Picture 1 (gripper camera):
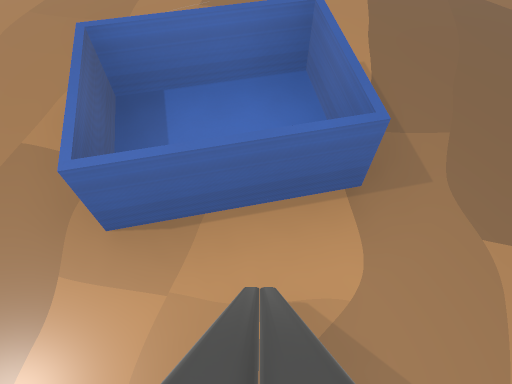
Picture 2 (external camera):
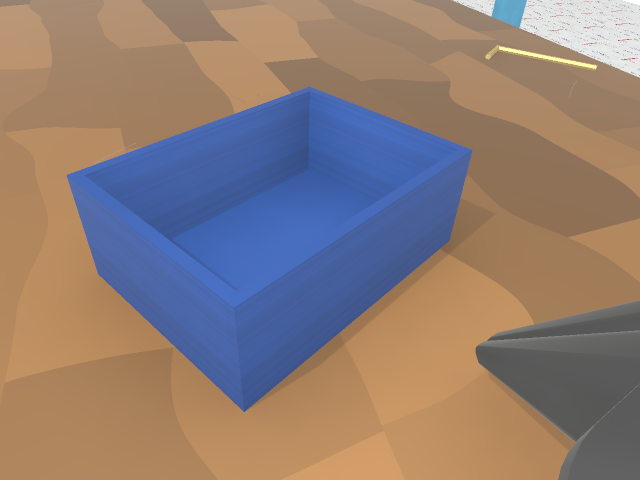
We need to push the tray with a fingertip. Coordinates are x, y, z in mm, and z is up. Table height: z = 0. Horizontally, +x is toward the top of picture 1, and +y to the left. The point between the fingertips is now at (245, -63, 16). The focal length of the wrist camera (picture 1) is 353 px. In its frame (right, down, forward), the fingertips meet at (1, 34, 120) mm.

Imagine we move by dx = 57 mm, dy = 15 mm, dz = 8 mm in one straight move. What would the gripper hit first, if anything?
The tray

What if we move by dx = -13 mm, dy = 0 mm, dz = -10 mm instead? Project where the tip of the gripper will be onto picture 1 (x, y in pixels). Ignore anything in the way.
(259, 339)

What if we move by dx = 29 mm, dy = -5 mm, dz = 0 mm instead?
(271, 217)

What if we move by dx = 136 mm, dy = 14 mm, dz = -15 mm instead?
(234, 69)

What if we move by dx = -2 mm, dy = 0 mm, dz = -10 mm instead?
(259, 306)
